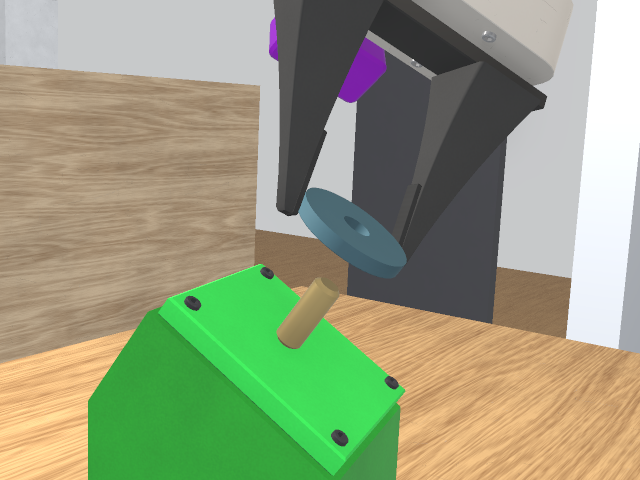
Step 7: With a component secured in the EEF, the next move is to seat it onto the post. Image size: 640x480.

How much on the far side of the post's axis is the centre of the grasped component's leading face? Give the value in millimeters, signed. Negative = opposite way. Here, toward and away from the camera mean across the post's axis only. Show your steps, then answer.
Leading end at (347, 238), post at (329, 284)
Gap along the axis ≈ 11.8 mm
Pushed straight on, it lands at (326, 265)
Its miss has a component of 13.1 px farther from the camera
Scale that way ≈ 1.11 px/mm
Offset = 13.1 / 1.11 = 11.8 mm
Answer: 11.8
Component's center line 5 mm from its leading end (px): (356, 226)
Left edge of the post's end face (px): (321, 277)
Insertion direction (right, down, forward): [-0.56, 0.76, 0.32]
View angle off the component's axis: 72 deg
